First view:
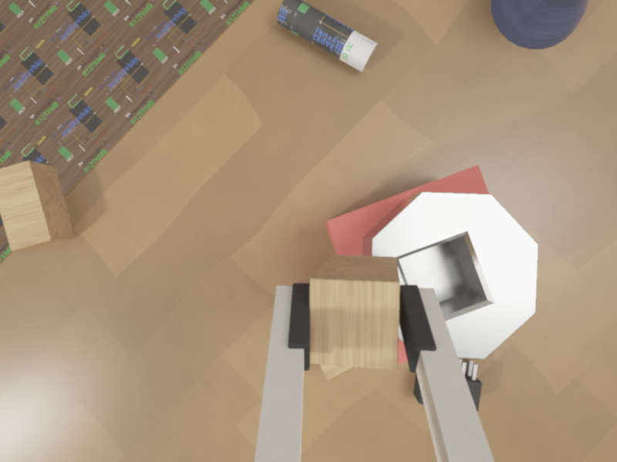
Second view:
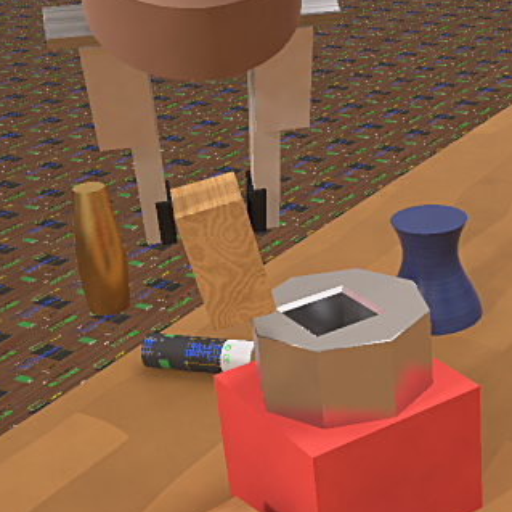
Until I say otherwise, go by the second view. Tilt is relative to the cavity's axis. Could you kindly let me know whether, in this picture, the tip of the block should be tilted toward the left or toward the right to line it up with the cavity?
The tip should be tilted toward the left.

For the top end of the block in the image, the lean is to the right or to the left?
left

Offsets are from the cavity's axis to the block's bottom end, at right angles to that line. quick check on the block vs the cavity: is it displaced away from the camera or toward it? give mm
toward the camera, 6.6 mm

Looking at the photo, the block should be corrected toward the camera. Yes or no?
No

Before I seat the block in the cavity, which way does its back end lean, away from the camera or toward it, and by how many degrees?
Toward the camera, by 6 degrees.

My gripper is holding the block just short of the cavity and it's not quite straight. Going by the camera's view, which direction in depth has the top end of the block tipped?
Toward the camera

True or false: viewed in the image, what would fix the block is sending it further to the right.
True

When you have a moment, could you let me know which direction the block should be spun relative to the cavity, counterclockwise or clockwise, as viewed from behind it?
Counterclockwise

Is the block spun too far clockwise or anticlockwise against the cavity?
clockwise
